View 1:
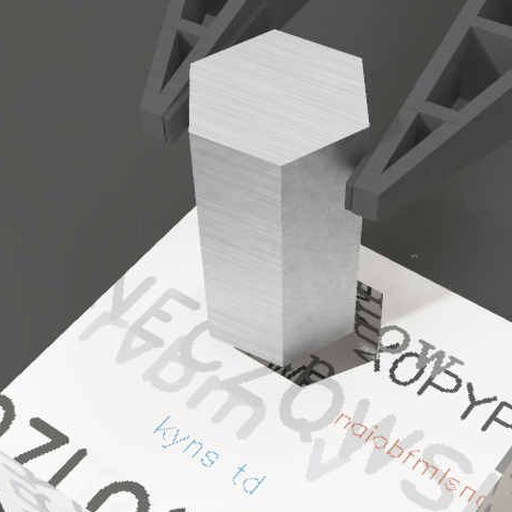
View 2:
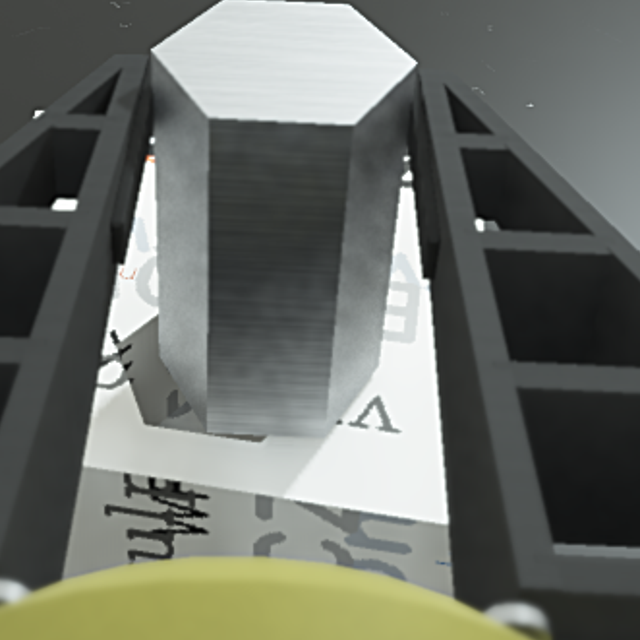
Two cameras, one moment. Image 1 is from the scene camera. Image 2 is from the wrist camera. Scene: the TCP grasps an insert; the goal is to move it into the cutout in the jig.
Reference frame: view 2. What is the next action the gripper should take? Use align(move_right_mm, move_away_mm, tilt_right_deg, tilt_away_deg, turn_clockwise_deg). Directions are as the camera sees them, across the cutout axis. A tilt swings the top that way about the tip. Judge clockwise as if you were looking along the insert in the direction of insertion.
align(-7.4, 0.9, 0, 0, 8)
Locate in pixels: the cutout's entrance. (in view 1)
(309, 320)
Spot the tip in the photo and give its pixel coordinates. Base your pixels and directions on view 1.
(280, 301)
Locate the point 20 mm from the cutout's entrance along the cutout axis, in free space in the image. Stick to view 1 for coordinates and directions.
(310, 256)
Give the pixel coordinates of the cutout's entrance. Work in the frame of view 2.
(222, 360)
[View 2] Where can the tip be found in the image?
(269, 361)
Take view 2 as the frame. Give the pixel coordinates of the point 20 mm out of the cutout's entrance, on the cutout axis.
(224, 265)
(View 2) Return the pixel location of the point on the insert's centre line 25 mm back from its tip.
(275, 238)
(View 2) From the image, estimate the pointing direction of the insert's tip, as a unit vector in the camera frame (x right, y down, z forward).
[-0.04, 0.82, 0.58]
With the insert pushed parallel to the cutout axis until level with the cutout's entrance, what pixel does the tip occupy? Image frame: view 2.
(269, 366)
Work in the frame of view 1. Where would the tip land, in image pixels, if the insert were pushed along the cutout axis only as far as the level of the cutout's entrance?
(280, 305)
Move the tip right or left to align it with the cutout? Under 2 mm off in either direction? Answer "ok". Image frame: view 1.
Right
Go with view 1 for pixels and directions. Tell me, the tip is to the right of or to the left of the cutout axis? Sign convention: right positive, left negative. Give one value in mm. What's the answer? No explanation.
-6
